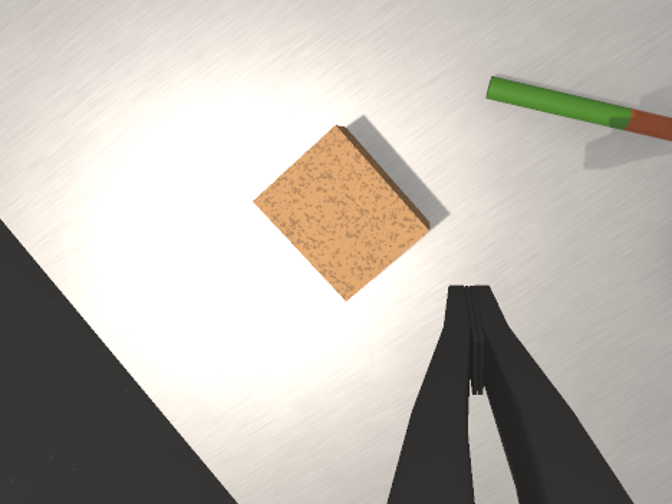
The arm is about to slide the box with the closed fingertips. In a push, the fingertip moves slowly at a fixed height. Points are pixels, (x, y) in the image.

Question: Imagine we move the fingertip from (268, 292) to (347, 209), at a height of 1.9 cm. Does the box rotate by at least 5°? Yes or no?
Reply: No
